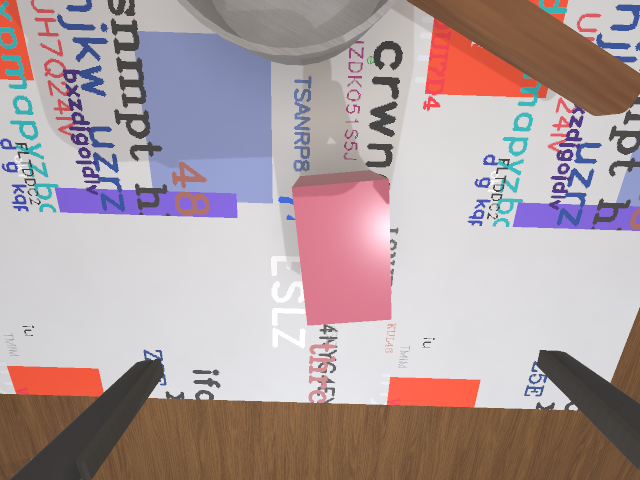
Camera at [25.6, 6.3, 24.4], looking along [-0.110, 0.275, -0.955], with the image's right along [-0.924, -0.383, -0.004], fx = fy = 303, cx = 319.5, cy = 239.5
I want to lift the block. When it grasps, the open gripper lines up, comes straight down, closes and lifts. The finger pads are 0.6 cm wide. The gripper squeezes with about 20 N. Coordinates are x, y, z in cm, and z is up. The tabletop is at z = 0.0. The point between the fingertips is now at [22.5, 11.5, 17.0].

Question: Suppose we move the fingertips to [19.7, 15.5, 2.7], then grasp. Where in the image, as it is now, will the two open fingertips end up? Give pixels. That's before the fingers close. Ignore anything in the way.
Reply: [276, 290] and [415, 286]

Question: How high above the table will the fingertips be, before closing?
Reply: 2.7 cm

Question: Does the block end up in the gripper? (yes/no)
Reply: yes
